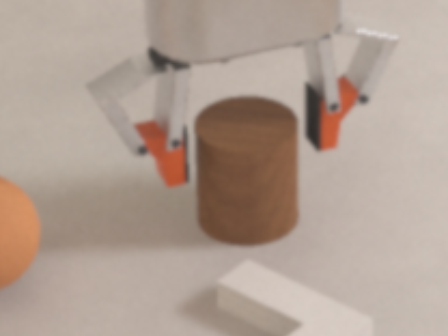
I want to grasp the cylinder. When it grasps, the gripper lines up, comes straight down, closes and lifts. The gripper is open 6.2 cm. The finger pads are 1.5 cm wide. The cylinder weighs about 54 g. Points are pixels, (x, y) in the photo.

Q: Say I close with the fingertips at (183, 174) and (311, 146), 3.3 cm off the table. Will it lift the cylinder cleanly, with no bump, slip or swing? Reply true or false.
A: true
